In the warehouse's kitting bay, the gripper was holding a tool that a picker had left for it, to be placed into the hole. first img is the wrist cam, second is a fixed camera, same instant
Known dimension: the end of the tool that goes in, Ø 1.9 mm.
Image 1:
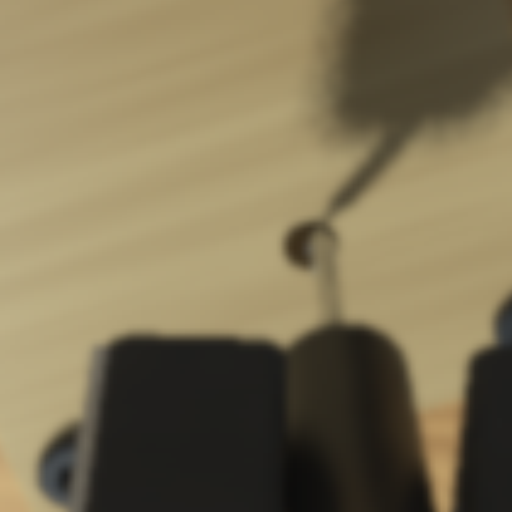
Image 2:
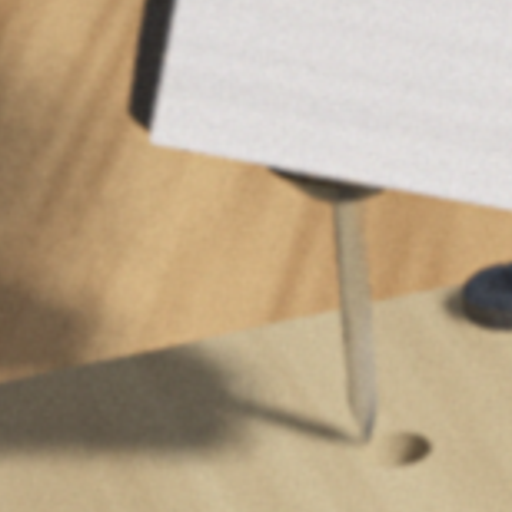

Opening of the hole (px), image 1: (311, 245)
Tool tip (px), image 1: (319, 226)
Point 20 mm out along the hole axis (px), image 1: (332, 405)
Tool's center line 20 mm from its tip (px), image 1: (342, 385)
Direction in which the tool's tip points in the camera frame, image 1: [-0.09, -0.41, 0.91]
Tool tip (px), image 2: (366, 444)
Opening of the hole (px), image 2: (395, 449)
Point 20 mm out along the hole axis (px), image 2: (372, 148)
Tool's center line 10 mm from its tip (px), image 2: (355, 297)
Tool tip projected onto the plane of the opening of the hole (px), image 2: (367, 446)
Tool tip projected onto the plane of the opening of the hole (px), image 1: (319, 225)
